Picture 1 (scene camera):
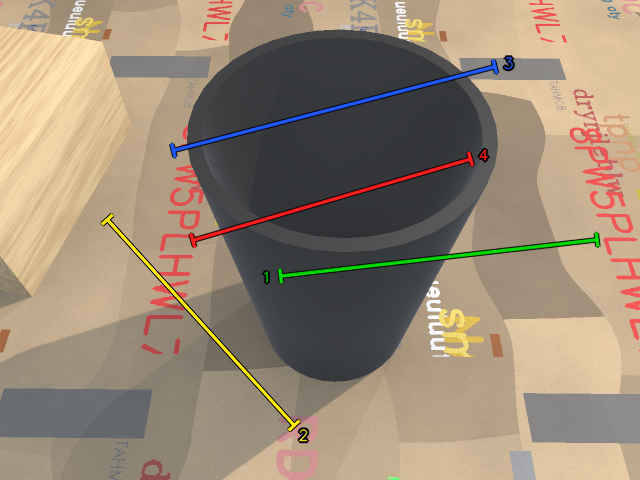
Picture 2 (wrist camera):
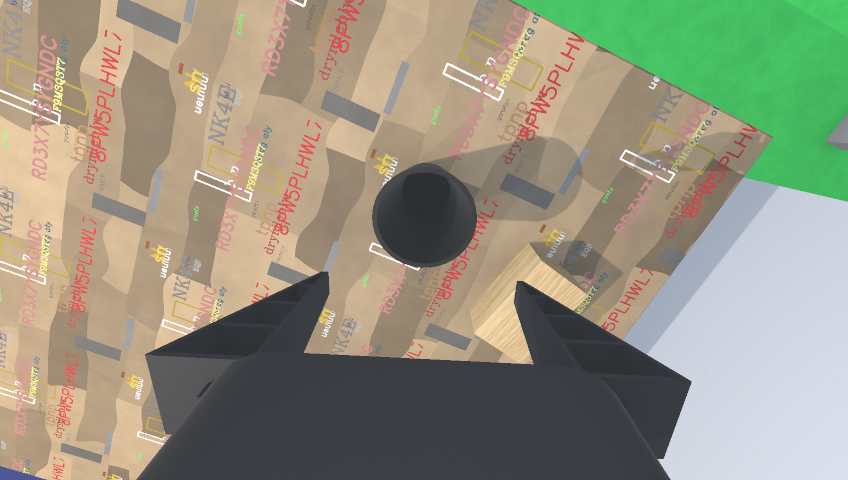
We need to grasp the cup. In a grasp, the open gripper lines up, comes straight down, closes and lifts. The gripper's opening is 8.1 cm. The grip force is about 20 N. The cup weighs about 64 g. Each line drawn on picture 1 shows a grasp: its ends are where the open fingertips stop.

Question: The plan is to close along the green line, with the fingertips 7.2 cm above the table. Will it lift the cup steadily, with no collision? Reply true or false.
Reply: false
